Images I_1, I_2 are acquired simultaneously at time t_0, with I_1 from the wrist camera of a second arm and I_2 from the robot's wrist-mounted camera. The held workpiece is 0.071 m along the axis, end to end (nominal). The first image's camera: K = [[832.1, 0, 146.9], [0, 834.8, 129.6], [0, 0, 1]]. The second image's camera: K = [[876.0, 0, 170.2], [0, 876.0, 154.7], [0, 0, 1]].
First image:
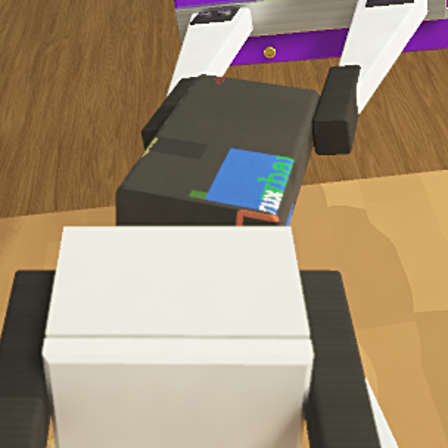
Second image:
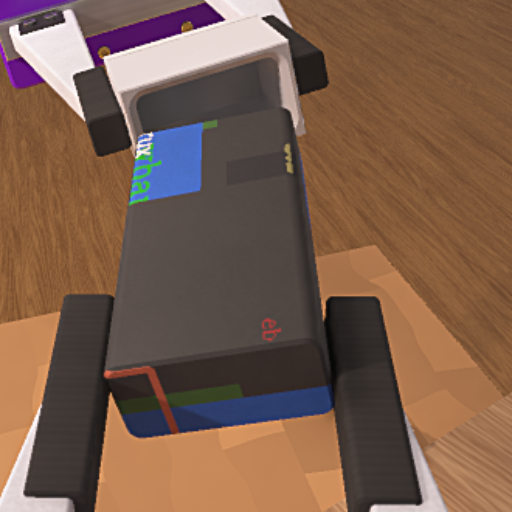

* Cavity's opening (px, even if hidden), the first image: [176, 274]
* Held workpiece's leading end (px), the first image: [193, 236]
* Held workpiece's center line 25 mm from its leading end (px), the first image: [219, 183]
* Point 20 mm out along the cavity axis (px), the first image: [176, 210]
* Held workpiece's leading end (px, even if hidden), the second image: [219, 152]
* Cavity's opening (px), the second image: [215, 113]
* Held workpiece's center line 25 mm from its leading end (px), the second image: [219, 219]
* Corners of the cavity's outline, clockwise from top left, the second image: [134, 100], [278, 56], [292, 126], [154, 169]
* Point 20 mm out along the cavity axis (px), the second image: [236, 142]
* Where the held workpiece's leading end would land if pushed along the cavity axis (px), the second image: [205, 130]
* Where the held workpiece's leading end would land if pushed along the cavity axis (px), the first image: [194, 286]

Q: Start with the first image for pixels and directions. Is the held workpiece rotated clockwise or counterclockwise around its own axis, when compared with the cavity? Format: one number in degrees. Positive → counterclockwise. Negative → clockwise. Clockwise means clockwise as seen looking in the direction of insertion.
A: 1.7

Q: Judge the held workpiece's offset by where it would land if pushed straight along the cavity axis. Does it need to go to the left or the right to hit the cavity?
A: left

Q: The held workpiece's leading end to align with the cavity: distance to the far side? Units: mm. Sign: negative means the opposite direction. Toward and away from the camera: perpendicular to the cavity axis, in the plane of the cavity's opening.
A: -3.4

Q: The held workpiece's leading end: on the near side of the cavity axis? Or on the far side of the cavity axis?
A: Far side

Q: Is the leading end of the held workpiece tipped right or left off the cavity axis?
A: Left

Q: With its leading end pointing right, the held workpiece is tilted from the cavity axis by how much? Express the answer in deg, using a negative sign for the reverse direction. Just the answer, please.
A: -15.7

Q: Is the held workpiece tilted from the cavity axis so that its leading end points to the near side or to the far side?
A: Near side

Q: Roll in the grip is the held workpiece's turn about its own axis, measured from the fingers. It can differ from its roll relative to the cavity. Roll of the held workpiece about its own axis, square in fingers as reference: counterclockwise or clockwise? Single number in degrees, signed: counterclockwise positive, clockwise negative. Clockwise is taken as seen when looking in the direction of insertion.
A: 13.1
